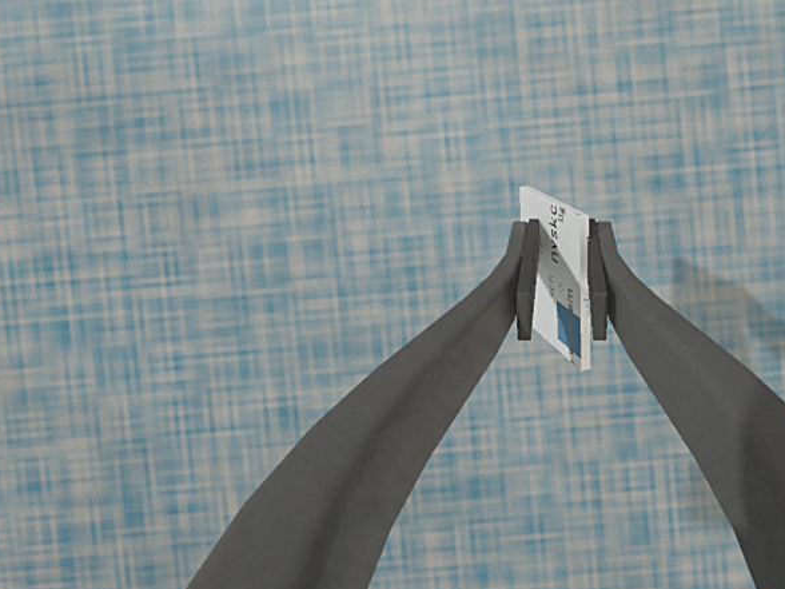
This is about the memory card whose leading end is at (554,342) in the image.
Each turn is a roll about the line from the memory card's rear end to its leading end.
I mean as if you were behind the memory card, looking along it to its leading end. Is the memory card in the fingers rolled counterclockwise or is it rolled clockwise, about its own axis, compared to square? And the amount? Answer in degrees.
31.7 degrees counterclockwise

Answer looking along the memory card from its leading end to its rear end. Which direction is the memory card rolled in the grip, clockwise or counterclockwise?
Clockwise

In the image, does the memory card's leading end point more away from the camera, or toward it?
Away
